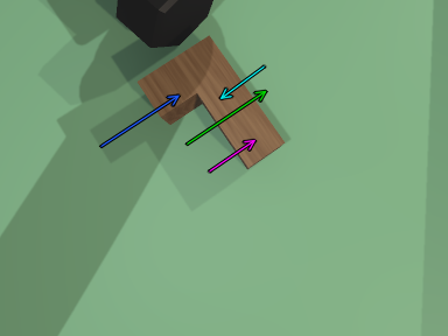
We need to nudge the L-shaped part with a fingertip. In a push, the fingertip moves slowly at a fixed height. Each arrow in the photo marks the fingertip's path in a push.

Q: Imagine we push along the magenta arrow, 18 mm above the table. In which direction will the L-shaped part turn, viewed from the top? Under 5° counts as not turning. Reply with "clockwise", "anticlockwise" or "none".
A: anticlockwise
